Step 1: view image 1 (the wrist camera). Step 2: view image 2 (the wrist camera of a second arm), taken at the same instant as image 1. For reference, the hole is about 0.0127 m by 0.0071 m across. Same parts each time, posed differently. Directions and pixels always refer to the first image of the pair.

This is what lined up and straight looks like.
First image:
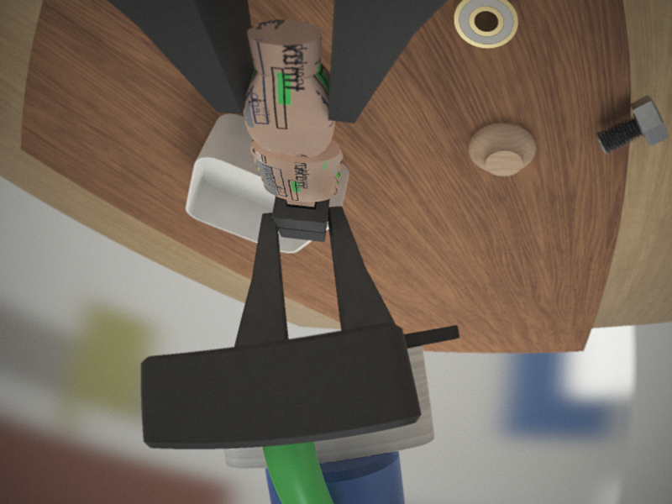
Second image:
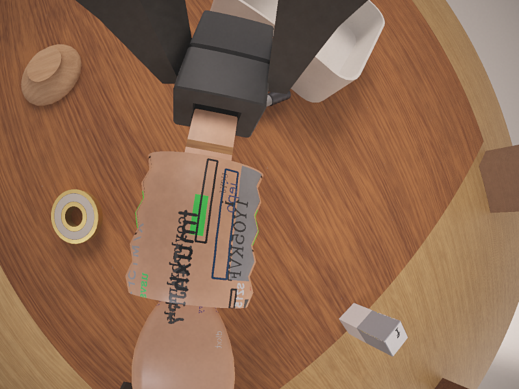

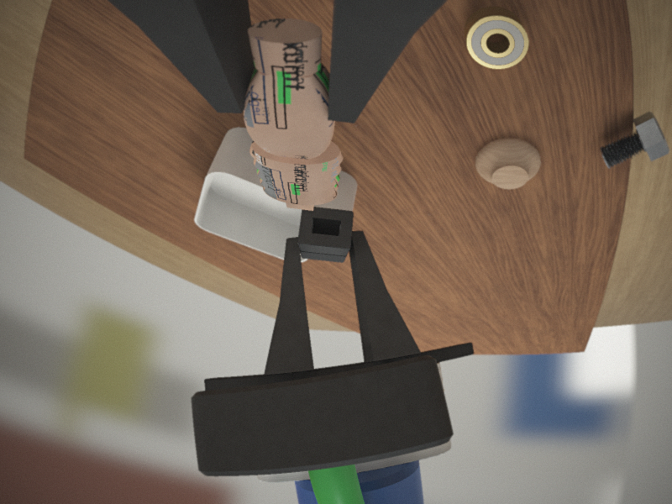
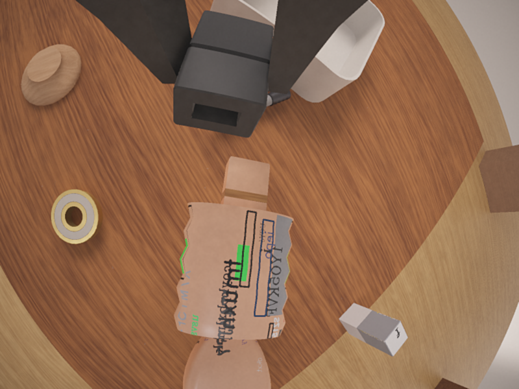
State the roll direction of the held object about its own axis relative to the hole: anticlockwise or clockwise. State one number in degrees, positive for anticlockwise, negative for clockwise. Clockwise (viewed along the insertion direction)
-1

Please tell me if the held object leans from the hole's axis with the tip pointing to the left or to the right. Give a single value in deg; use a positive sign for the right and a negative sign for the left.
0
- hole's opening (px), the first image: (326, 226)
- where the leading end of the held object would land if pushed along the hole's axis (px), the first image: (302, 210)

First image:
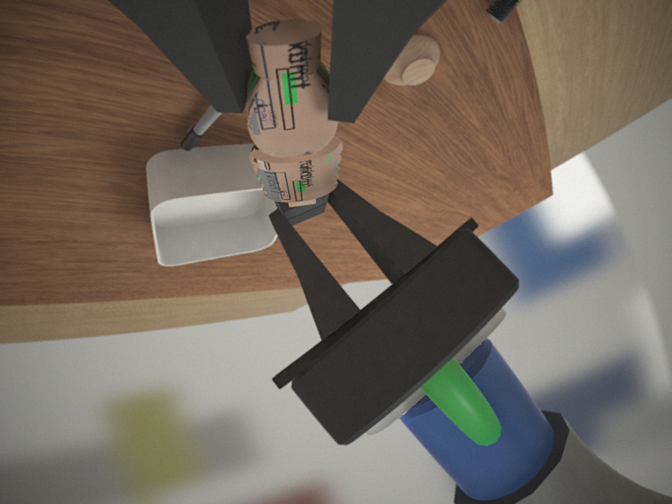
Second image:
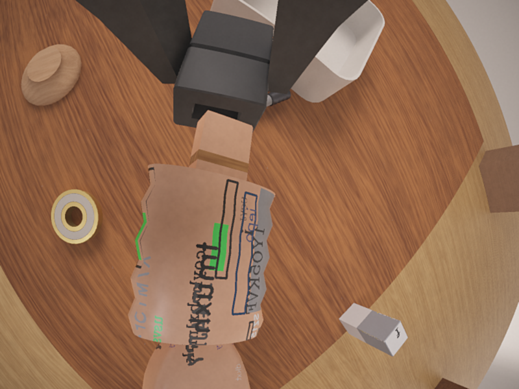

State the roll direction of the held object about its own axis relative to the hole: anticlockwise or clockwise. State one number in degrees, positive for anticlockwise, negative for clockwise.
-16

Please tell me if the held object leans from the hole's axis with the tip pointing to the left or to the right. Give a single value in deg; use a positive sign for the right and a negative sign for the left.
2
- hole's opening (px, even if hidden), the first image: (298, 185)
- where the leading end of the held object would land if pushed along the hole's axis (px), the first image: (301, 204)

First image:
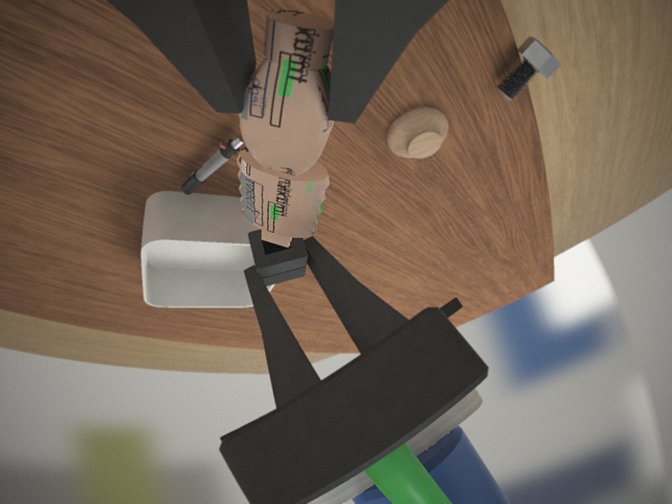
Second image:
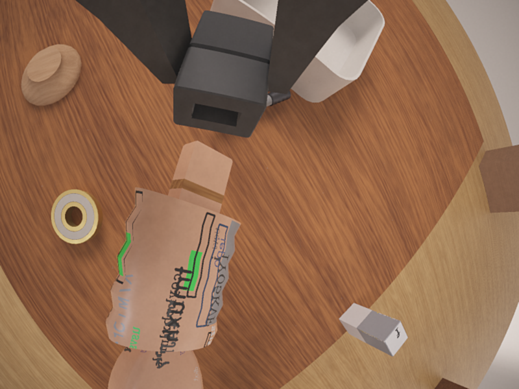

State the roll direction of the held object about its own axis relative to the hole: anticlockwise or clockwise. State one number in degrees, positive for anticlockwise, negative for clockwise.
-32

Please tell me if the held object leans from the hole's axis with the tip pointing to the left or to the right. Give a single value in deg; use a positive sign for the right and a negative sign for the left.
-5
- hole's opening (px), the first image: (277, 243)
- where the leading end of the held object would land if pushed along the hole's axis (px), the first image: (278, 247)

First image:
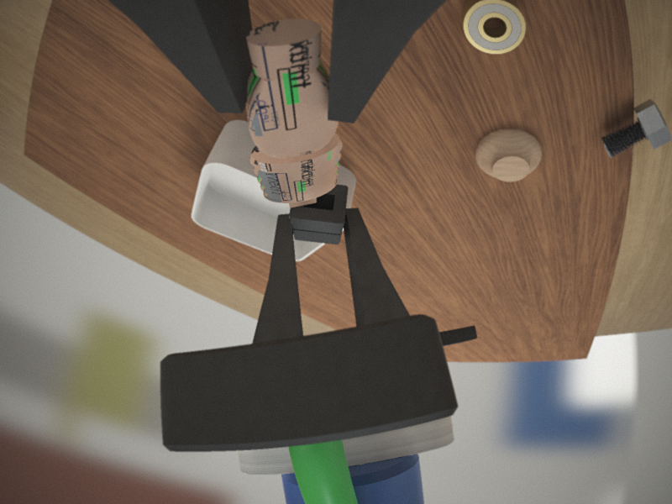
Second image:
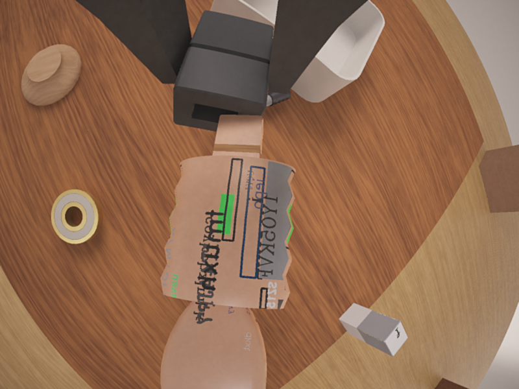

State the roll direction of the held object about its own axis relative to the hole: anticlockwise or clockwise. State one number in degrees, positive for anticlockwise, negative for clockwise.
19
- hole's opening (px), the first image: (319, 200)
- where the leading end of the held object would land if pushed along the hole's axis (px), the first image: (301, 199)

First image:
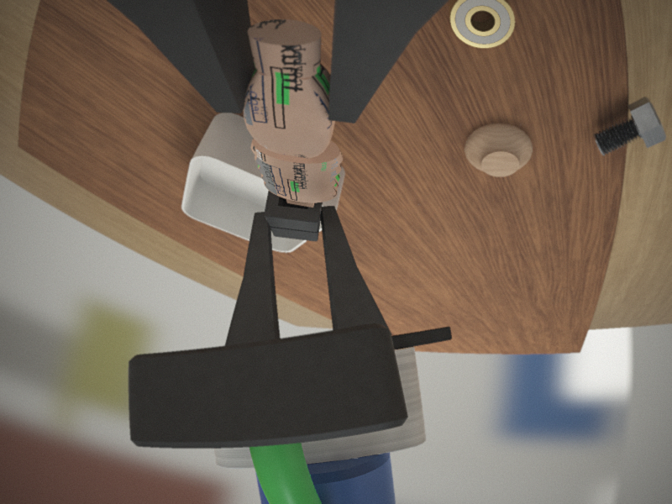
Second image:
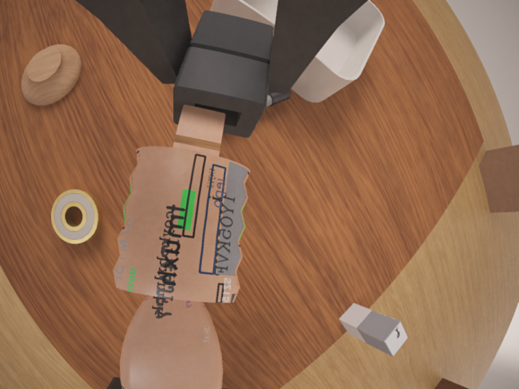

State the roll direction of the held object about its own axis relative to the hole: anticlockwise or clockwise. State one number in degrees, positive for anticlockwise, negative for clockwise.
-3

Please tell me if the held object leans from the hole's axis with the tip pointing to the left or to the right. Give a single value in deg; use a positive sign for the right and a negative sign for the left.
0
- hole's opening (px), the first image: (293, 199)
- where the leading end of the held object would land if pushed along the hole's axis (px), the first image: (301, 199)
